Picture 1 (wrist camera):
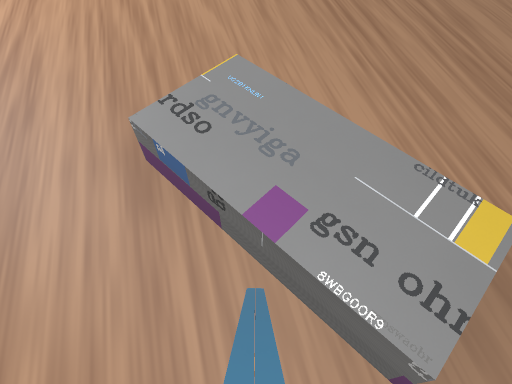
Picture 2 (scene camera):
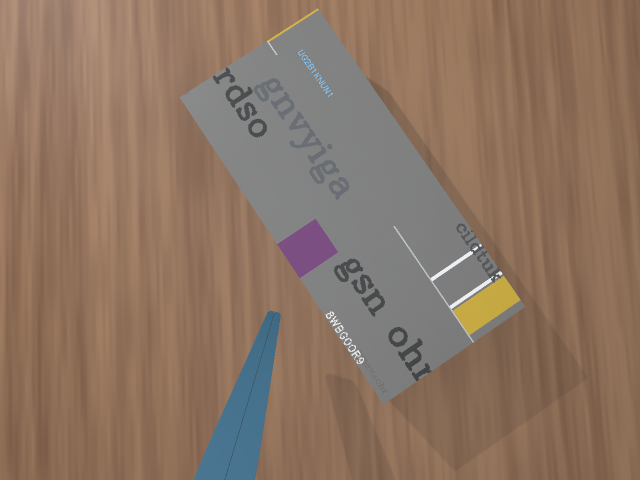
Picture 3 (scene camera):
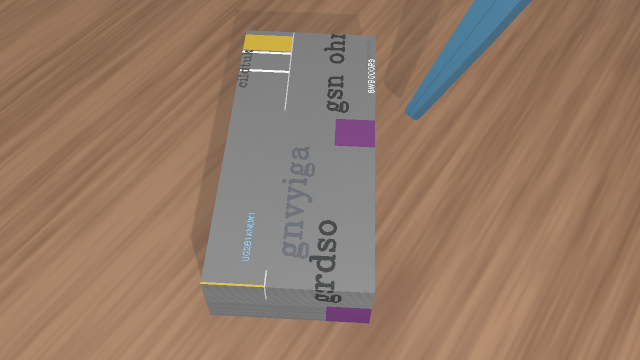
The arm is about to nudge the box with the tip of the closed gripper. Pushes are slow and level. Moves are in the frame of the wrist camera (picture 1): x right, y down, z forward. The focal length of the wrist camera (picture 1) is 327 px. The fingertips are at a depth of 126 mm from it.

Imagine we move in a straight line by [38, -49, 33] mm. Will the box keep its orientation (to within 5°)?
No.

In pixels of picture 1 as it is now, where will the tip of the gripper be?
[332, 175]

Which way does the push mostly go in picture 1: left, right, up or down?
up

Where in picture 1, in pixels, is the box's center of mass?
[299, 185]

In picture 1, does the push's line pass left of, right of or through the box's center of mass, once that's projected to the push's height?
Right of it
